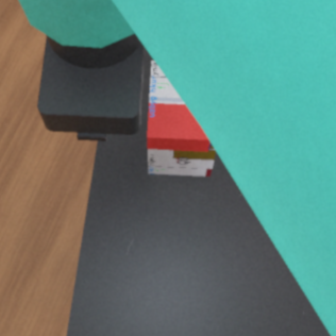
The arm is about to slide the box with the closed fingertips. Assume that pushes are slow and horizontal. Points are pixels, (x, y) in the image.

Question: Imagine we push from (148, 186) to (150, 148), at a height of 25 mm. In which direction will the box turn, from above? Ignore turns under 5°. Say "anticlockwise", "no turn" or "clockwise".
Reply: clockwise
